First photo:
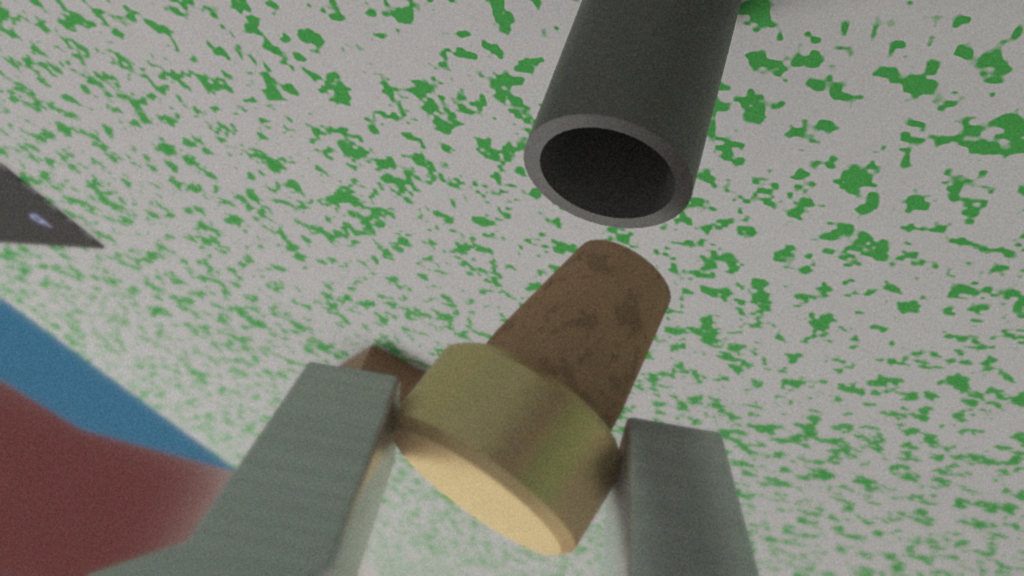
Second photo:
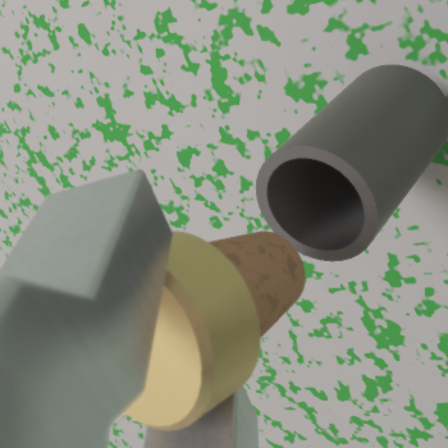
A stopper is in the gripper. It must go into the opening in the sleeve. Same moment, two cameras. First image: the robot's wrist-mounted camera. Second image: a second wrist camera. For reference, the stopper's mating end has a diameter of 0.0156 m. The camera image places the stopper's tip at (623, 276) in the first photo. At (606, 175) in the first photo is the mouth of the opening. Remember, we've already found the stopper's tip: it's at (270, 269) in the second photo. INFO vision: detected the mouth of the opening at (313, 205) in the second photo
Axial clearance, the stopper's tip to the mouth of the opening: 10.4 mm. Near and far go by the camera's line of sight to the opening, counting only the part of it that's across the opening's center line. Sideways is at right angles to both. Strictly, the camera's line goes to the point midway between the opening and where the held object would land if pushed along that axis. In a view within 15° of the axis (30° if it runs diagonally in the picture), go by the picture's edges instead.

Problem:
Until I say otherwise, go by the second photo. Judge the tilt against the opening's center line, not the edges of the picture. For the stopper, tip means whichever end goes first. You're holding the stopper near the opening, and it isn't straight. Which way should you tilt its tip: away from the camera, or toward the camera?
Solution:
toward

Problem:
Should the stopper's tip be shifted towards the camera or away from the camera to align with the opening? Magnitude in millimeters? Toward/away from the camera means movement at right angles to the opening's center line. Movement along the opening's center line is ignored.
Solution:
towards, 5.9 mm
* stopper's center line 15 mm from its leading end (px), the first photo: (552, 380)
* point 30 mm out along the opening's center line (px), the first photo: (530, 410)
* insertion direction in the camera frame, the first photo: [0.30, -0.83, 0.47]
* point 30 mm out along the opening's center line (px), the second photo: (205, 324)
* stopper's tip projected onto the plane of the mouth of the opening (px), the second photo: (302, 233)
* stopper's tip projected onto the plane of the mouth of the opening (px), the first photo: (644, 204)

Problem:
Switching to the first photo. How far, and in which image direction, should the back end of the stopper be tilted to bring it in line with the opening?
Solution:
16° to the right

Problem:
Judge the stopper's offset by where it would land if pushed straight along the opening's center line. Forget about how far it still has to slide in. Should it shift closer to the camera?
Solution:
Yes

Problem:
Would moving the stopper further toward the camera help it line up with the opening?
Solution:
Yes
